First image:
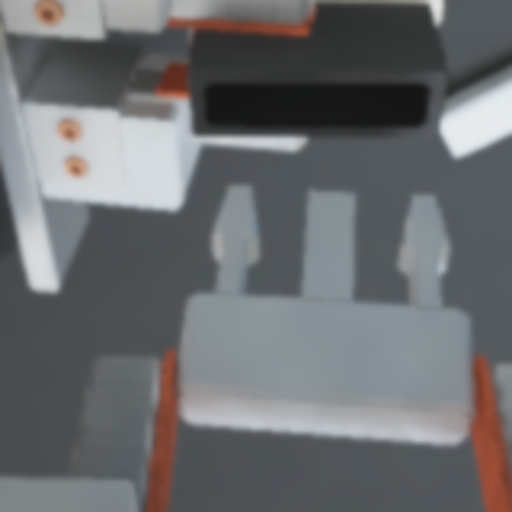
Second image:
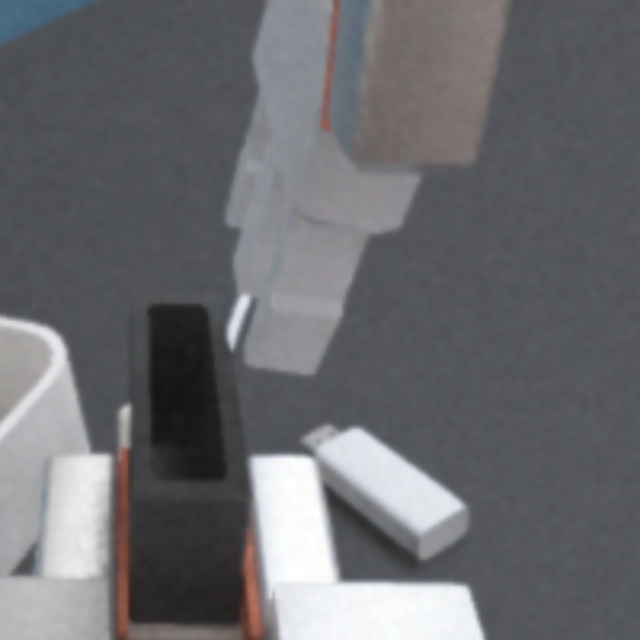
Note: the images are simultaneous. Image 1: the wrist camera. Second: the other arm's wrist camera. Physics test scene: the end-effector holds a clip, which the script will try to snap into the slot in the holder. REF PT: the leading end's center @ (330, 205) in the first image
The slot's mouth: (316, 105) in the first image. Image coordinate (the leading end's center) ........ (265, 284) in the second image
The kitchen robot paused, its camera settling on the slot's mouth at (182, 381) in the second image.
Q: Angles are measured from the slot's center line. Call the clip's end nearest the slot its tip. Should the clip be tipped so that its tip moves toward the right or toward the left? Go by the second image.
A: Its tip should move toward the right.

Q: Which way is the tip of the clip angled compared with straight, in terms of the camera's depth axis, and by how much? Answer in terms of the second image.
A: Away from the camera, 3°

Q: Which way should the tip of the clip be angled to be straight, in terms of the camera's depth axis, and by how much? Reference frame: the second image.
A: Toward the camera, 3°
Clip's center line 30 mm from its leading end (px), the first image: (322, 389)

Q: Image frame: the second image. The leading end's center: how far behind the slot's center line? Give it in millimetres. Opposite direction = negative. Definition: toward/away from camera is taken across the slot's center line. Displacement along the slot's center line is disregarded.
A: 3.2

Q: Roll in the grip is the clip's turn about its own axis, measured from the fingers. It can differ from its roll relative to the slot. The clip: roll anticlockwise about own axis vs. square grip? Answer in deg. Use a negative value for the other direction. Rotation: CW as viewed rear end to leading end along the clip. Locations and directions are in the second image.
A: 0
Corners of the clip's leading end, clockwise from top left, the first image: (229, 184), (436, 195), (430, 225), (231, 214)
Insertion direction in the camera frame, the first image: [0.05, -0.66, 0.75]
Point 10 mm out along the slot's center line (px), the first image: (318, 146)
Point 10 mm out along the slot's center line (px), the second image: (185, 312)

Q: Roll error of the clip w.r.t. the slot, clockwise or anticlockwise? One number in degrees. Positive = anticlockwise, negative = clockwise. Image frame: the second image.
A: 0
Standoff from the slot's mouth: 12.5 mm
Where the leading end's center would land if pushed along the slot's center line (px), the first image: (327, 152)

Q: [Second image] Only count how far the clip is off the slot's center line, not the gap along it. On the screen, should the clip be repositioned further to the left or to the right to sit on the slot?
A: It should be repositioned further to the left.

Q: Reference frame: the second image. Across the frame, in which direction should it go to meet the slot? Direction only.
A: left
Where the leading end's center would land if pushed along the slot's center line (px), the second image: (256, 371)
